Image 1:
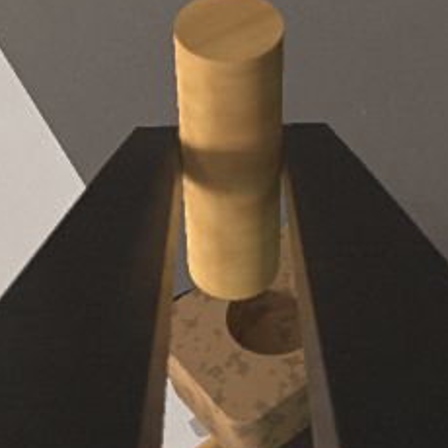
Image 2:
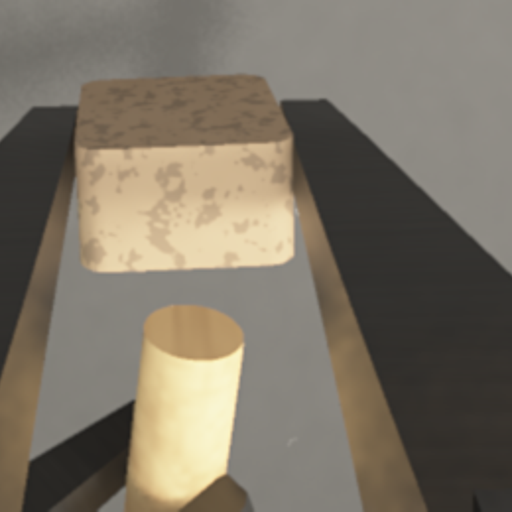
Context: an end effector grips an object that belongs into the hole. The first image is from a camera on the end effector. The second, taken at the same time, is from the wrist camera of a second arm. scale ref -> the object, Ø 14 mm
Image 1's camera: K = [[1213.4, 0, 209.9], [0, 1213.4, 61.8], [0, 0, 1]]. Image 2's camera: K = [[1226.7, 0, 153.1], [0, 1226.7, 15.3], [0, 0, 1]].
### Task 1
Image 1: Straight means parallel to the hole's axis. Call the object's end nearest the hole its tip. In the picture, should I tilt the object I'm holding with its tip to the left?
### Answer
No
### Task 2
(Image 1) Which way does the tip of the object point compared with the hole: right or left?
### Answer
Left
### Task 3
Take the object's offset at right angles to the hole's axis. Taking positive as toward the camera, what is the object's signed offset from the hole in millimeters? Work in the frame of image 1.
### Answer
+0.8 mm
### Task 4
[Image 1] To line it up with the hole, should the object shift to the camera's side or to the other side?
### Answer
the other side
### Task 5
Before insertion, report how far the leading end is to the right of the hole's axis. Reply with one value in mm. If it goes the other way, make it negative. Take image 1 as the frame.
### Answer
-4.4
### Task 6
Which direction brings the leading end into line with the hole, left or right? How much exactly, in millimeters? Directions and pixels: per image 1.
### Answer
right, 4.4 mm
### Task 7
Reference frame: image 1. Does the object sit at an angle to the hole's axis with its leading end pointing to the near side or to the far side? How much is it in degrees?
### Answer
far side, 3.7°
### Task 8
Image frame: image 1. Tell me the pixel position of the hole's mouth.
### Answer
(277, 311)
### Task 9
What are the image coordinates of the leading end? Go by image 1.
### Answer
(234, 262)
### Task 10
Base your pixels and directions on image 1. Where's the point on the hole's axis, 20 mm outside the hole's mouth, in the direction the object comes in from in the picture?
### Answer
(254, 228)
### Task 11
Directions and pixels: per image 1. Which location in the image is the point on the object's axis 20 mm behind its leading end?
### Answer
(232, 172)
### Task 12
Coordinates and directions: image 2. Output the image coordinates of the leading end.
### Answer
(193, 332)
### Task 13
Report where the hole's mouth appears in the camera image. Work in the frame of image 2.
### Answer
(181, 219)
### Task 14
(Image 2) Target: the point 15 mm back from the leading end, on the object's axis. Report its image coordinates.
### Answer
(182, 423)
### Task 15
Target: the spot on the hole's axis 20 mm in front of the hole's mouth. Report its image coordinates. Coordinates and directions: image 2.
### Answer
(185, 351)
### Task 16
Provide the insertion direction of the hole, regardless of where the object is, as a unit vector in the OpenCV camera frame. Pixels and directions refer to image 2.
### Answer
[-0.03, -0.98, -0.19]
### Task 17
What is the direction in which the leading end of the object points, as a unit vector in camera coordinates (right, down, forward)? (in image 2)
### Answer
[0.10, -0.95, -0.31]
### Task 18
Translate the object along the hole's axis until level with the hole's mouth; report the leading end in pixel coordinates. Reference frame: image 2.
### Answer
(190, 230)
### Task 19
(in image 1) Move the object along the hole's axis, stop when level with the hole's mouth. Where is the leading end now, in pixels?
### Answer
(252, 323)
